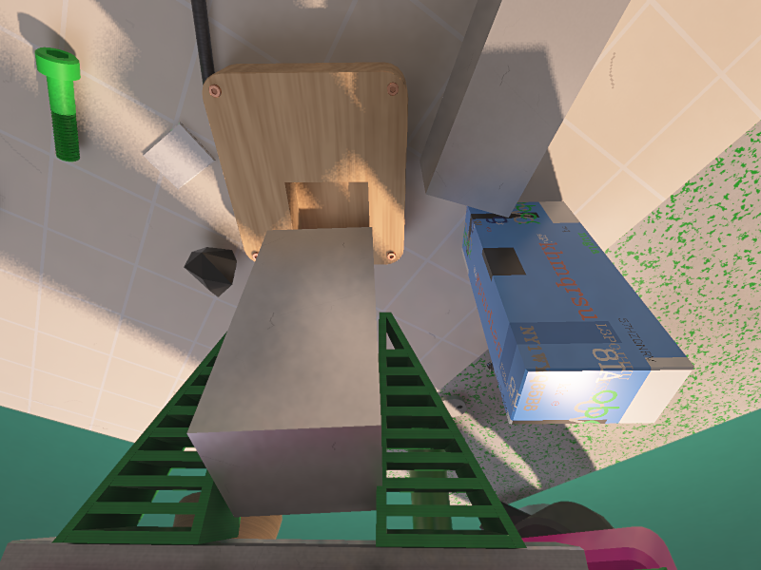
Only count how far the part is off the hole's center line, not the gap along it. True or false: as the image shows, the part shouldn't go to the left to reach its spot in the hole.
False

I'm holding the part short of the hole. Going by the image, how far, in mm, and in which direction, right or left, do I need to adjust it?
2.4 mm, left

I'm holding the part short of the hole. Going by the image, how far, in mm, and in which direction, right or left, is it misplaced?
2.4 mm, right

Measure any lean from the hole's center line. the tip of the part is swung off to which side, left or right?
left

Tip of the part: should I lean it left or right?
Right.

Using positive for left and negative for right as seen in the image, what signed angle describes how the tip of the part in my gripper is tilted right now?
3°

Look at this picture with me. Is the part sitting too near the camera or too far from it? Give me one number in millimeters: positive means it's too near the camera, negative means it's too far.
+2.6 mm

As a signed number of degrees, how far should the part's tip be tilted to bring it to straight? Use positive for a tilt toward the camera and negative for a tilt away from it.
+2°

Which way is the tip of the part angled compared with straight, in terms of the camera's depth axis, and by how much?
Away from the camera, 2°
